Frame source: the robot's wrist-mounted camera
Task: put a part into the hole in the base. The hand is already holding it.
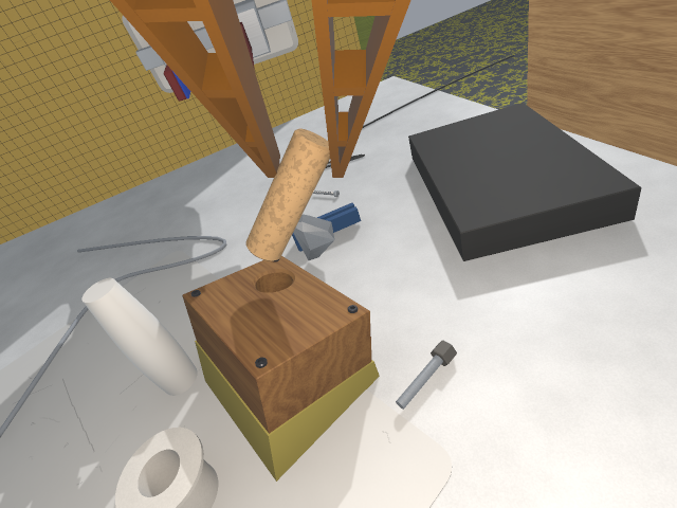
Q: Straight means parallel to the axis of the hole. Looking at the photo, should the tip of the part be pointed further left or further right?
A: It should be pointed further right.

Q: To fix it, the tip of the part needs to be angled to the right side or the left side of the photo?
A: It needs to be angled to the right side.

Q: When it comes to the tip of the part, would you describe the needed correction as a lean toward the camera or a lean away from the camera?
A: Toward

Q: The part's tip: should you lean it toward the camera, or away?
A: toward

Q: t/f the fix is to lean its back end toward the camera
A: false

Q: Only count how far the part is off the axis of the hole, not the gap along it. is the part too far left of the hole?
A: yes

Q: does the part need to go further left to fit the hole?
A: no

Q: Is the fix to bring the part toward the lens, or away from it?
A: Away from the lens, 6.4 mm.

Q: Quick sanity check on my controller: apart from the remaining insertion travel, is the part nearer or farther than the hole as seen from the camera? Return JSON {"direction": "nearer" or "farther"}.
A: {"direction": "nearer"}

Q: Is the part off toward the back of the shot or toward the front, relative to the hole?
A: Toward the front
